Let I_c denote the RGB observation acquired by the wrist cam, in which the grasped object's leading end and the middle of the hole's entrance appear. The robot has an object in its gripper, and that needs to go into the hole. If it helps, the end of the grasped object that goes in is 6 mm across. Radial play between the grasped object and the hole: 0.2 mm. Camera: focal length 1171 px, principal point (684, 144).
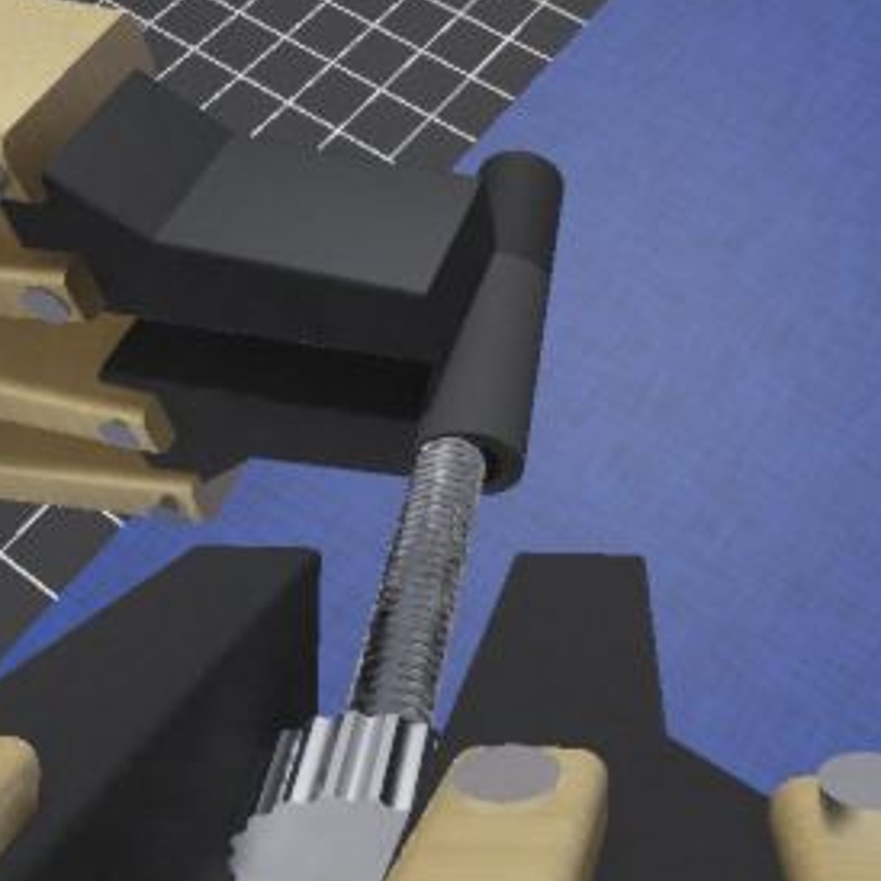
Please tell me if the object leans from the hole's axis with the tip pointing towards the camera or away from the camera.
Away

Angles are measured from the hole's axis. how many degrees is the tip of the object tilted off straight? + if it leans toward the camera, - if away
-13°

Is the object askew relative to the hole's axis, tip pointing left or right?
Right

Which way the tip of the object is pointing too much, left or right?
It points too much to the right.

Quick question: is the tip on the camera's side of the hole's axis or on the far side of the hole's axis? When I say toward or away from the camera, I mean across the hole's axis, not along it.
Camera's side

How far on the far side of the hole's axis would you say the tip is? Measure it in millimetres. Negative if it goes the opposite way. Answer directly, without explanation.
-4
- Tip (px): (451, 462)
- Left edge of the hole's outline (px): (432, 459)
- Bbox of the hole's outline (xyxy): [432, 444, 503, 484]
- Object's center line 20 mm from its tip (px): (401, 665)
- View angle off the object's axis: 44°
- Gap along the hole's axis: 3 mm
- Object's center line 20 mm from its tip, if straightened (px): (403, 703)
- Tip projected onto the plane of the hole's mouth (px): (456, 434)
